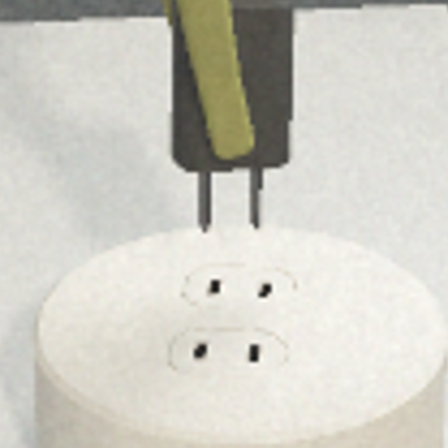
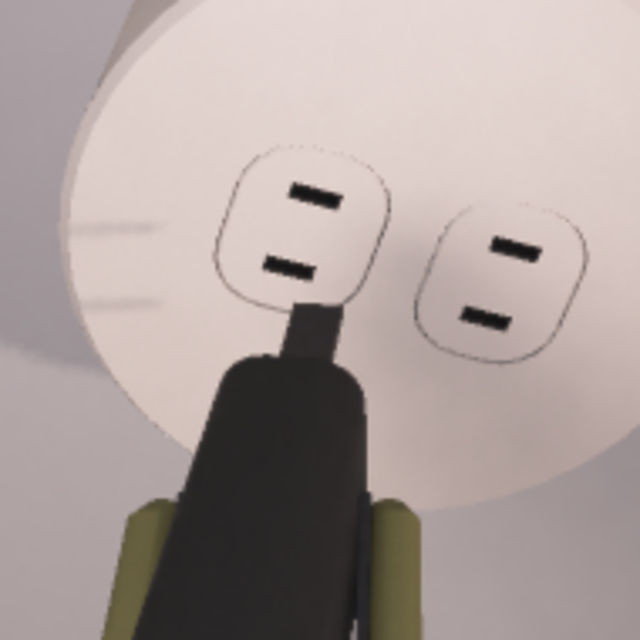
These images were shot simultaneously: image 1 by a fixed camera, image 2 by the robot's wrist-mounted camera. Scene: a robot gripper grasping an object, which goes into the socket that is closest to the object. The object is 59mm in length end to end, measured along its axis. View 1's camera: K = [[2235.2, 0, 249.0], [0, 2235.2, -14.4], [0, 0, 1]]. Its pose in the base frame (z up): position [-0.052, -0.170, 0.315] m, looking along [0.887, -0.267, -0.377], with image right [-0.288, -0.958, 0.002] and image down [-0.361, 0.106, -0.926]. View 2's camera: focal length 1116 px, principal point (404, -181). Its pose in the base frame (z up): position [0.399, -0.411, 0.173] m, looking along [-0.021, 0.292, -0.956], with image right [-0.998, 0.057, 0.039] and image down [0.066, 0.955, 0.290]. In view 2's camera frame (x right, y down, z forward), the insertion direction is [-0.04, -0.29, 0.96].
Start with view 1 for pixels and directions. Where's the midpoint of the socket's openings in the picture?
(239, 288)

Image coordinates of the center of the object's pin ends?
(229, 227)

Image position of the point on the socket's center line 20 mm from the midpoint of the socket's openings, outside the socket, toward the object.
(239, 216)

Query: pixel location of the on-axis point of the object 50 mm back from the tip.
(232, 30)

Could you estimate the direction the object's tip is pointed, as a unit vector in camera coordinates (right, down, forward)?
[-0.02, 0.97, 0.24]

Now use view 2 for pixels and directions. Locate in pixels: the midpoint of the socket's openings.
(302, 232)

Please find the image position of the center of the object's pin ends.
(320, 349)

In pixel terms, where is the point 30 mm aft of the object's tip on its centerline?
(271, 555)

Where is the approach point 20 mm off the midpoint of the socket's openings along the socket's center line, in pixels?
(294, 334)

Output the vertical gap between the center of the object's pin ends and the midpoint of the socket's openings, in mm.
19.0 mm

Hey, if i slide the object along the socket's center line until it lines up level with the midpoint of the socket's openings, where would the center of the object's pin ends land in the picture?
(324, 251)

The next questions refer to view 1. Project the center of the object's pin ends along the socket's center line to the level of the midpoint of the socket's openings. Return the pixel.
(229, 295)

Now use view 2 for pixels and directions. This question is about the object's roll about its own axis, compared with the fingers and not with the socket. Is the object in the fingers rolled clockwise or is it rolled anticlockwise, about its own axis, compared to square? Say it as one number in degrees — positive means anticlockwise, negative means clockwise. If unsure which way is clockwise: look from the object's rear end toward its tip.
0

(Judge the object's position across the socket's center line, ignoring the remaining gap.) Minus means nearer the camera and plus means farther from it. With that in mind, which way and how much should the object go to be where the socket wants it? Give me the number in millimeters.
-3.1 mm

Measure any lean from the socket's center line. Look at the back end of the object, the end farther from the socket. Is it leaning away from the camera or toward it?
Toward it

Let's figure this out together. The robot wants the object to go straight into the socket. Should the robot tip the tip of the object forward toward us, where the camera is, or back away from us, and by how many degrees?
Forward toward us, 2 degrees.

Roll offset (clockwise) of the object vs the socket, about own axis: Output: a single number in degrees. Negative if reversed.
-19

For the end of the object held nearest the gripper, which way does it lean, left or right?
left

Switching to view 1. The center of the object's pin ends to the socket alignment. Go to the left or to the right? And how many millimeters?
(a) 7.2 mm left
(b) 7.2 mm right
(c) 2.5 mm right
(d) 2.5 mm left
c
